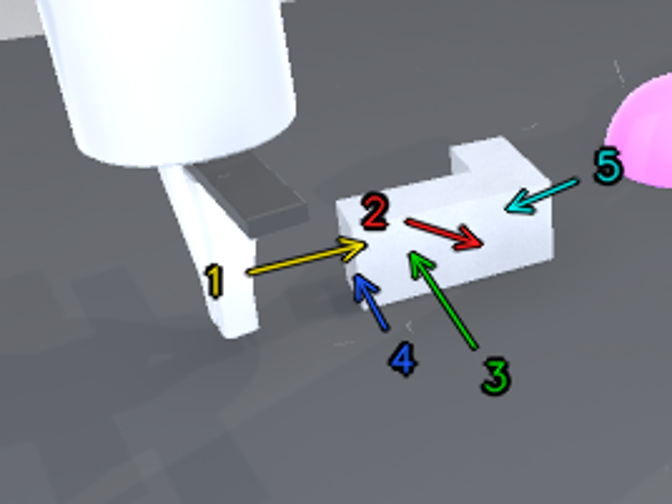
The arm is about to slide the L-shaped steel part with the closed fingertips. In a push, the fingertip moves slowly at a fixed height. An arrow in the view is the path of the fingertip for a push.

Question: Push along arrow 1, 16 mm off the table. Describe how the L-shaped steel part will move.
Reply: It slides along with almost no turn.

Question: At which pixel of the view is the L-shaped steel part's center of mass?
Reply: (459, 220)
